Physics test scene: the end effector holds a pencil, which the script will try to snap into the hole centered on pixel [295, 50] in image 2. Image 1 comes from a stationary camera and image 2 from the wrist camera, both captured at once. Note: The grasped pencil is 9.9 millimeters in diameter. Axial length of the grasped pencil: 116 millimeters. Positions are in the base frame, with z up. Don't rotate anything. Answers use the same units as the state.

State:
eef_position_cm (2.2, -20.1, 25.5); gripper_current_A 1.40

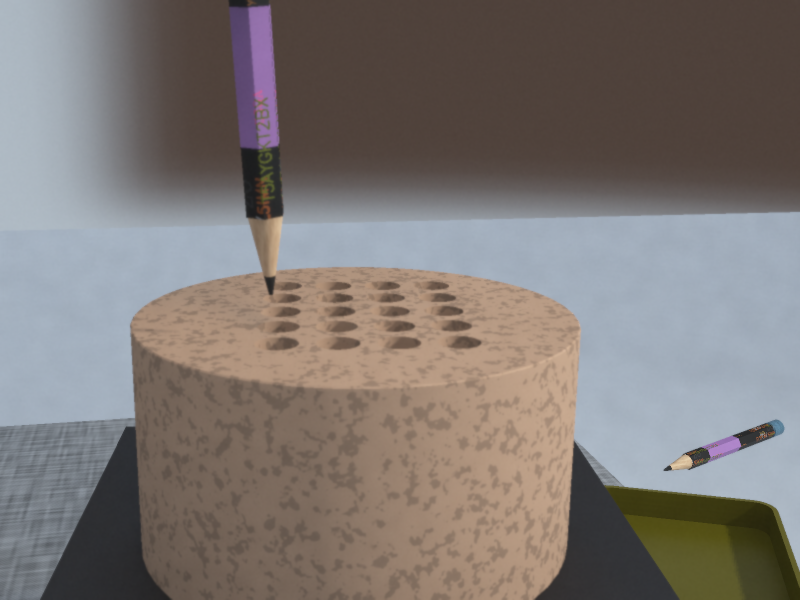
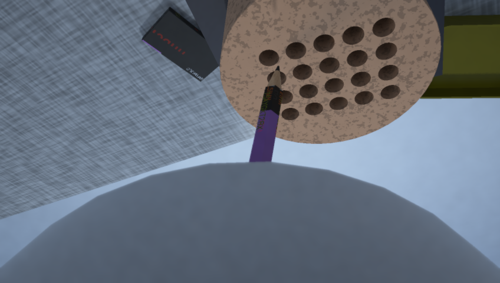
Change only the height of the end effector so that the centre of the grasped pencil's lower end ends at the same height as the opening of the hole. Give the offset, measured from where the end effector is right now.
(0.0, 0.0, -1.1)
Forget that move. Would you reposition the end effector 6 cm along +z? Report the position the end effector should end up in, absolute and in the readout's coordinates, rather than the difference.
(2.2, -20.1, 31.5)
